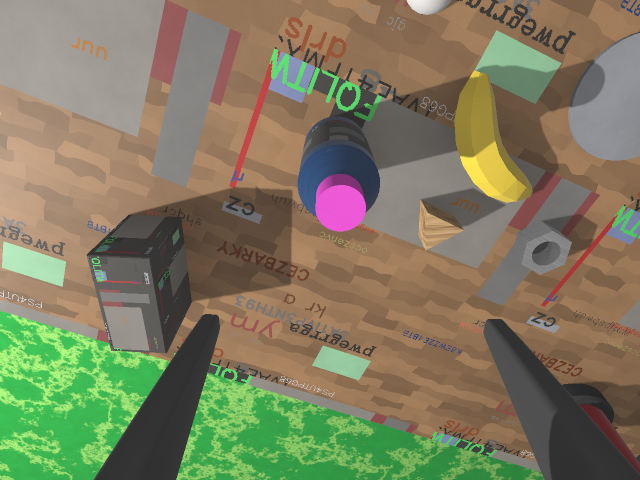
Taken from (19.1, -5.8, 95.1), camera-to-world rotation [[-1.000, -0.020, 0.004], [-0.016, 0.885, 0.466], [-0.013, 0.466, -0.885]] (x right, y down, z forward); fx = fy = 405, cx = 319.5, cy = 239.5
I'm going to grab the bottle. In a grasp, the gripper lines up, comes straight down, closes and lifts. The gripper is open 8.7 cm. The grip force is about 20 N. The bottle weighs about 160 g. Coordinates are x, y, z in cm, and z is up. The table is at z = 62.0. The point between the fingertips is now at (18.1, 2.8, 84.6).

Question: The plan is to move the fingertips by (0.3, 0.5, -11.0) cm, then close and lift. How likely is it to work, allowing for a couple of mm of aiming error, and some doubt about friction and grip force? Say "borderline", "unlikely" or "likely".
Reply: likely
